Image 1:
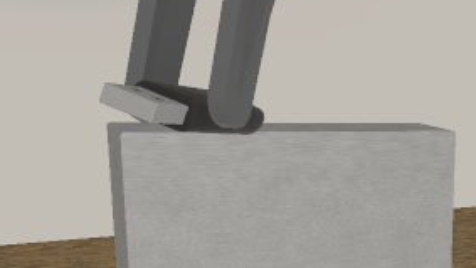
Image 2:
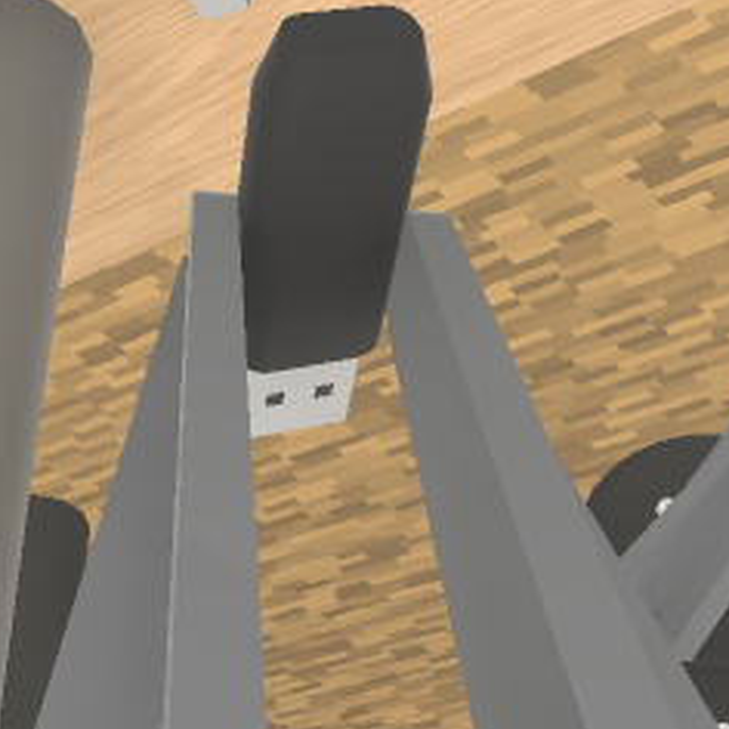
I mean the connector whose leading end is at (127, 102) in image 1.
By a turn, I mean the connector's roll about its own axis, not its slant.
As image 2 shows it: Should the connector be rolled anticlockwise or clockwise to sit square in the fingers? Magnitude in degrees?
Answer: Clockwise, 18 degrees

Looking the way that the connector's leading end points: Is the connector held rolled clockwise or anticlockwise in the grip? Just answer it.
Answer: Anticlockwise

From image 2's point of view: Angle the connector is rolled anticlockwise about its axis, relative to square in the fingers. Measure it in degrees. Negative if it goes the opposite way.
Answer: 18

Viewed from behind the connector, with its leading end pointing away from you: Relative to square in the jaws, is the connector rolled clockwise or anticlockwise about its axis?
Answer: Anticlockwise
